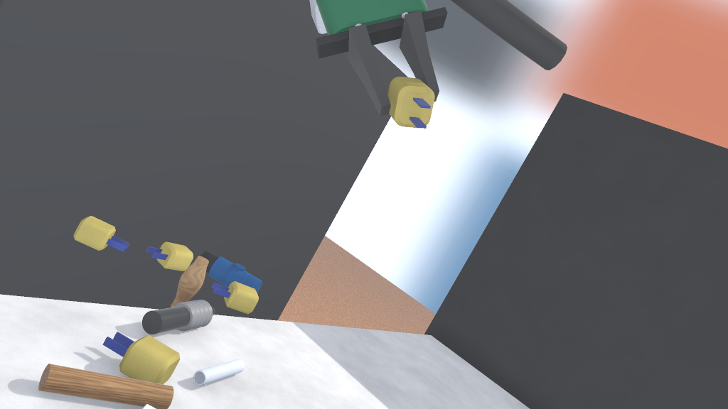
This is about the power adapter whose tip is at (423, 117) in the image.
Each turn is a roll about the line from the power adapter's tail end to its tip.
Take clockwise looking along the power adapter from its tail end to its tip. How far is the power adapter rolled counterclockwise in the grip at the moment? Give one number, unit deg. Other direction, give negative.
+19
